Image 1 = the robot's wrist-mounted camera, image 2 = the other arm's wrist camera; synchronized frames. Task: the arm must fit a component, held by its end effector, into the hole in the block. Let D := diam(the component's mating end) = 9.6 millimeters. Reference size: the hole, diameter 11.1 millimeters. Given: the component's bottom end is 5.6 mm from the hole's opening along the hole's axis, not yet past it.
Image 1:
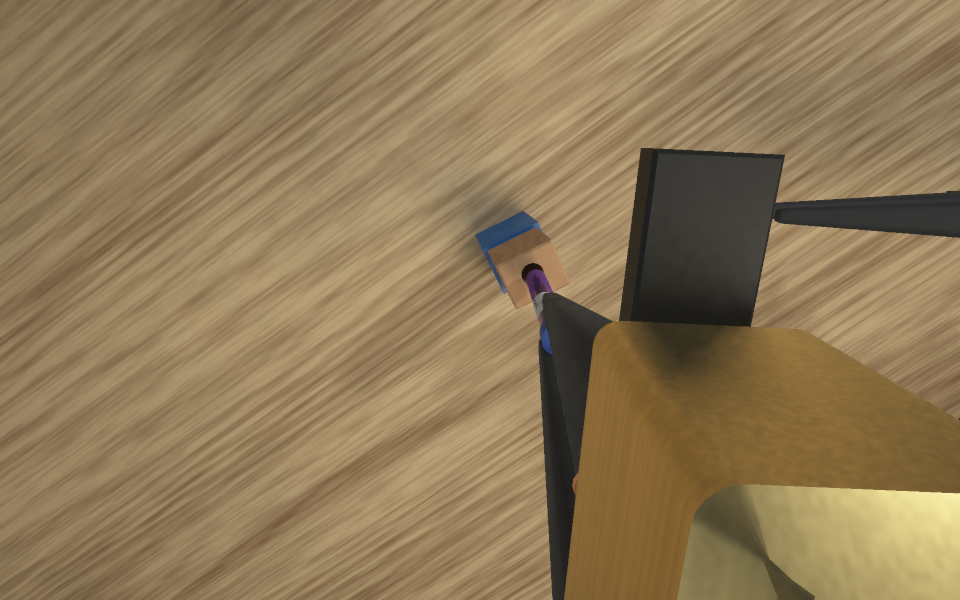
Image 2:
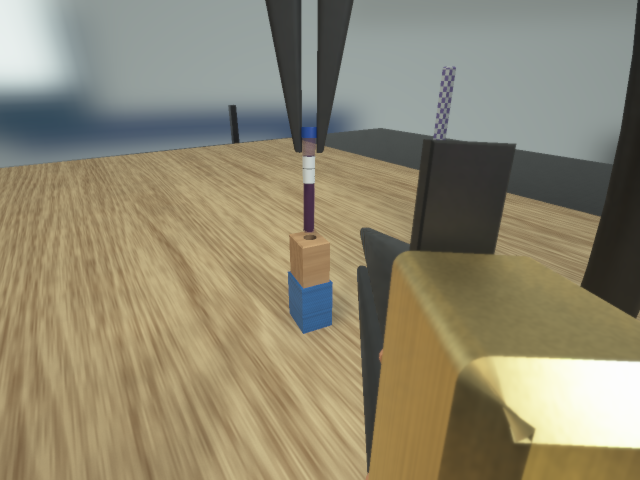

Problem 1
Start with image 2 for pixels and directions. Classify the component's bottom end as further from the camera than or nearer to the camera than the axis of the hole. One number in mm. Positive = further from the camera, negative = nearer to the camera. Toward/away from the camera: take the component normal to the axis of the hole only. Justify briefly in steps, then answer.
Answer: Image 2: leading end at (308, 231), hole at (309, 237)
Image 1: leading end at (535, 279), hole at (532, 274)
Let g be the gap along the axis, d the offset away from image 2's camera, and s the offset to the right in image 2
s ≈ -0.9 mm
In image 2 it looks 4.9 mm out along the axis: 0.91 g + 0.42 d = 4.9
In image 1 it looks -0.1 mm across the axis (right is positive): -0.81 d + 0.59 s = -0.1
Solving: g = 5.6 mm, d = -0.5 mm
So: -0.5

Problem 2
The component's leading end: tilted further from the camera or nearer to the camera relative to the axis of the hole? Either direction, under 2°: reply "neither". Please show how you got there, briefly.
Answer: If it were straight, the component would be seen about 66° from end-on
It's seen about 72° from end-on
Its back end leans 72 - 66 = 6° further from the camera, so its leading end points nearer to the camera
So: Nearer
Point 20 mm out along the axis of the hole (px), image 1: (541, 285)
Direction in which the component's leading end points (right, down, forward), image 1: [0.01, -0.29, 0.96]
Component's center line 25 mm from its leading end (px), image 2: (308, 202)
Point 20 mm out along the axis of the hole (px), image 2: (309, 215)
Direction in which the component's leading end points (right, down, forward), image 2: [-0.01, 0.94, 0.33]
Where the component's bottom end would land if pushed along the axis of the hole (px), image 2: (308, 237)
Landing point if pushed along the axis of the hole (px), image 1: (533, 276)

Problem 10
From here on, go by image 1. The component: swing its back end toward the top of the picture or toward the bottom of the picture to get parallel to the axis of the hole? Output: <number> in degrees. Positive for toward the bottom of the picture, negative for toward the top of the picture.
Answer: 1
